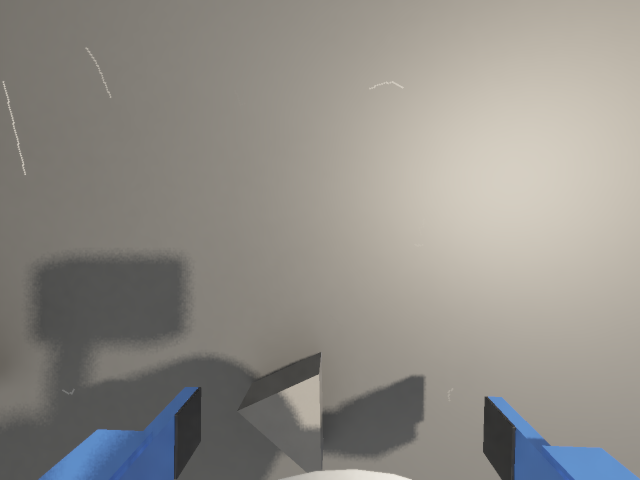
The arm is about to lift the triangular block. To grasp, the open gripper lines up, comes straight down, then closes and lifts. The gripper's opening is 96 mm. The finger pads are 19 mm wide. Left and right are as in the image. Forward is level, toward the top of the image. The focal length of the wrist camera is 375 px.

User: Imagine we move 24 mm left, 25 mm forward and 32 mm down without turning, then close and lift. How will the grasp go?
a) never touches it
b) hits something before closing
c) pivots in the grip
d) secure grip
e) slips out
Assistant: a

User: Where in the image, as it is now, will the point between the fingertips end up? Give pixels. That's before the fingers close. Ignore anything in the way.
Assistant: (283, 323)

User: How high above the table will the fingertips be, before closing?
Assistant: 4 mm
